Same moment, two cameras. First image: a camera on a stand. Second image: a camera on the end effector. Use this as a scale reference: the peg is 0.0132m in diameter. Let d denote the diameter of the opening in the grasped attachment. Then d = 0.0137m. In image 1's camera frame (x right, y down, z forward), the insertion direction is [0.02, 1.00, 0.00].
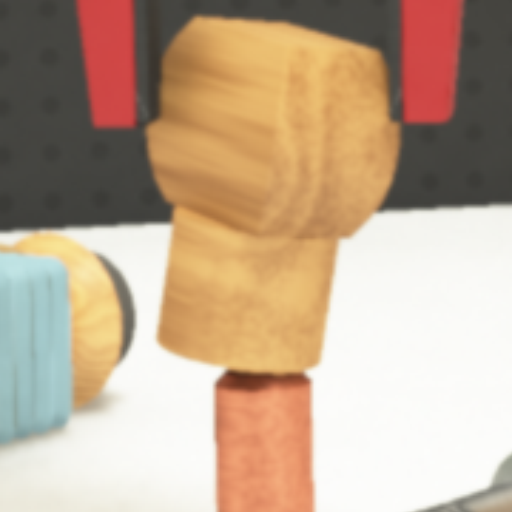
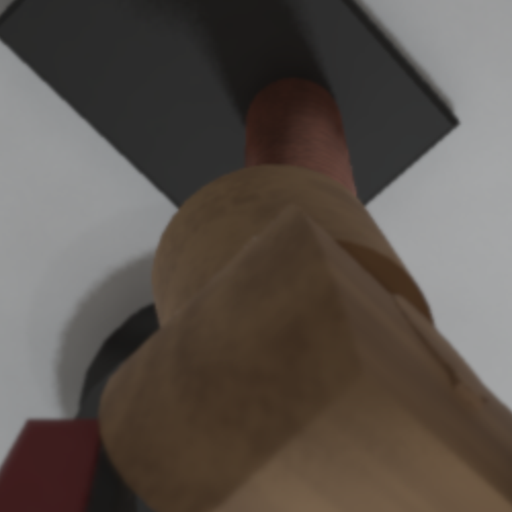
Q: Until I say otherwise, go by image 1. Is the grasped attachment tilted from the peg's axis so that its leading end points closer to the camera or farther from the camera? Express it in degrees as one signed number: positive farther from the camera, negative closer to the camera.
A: 2
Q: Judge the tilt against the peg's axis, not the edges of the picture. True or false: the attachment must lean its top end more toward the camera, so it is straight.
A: False
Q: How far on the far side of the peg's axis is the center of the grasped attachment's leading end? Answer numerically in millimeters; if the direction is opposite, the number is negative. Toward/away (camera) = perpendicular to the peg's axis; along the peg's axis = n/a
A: 2.8
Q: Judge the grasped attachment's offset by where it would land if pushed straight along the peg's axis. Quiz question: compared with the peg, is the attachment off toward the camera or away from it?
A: Away from it
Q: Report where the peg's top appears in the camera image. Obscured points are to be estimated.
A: (262, 370)
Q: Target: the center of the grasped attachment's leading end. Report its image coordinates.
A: (238, 351)
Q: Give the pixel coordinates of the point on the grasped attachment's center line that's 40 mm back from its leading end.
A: (282, 55)
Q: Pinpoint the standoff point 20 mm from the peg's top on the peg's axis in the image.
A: (259, 218)
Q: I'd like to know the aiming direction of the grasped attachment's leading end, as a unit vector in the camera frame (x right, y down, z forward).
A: [-0.15, 0.99, 0.03]
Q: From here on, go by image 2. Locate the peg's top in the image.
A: (306, 287)
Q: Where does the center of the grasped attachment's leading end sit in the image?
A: (269, 274)
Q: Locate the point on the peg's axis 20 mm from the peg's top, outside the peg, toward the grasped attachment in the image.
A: (313, 385)
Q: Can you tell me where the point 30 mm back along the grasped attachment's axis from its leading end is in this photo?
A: (341, 439)
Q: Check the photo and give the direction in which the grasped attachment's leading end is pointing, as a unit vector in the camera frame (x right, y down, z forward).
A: [-0.26, -0.46, 0.85]
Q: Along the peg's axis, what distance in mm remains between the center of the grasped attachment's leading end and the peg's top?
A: 2.1 mm
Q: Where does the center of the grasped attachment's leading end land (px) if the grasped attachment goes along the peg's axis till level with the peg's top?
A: (269, 266)
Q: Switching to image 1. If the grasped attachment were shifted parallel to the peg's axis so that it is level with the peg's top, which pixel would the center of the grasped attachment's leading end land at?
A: (238, 367)
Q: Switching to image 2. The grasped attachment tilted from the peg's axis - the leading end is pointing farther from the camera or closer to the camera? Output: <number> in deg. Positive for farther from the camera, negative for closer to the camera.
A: -1
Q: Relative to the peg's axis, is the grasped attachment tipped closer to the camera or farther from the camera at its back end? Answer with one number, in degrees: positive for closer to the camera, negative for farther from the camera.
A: -1
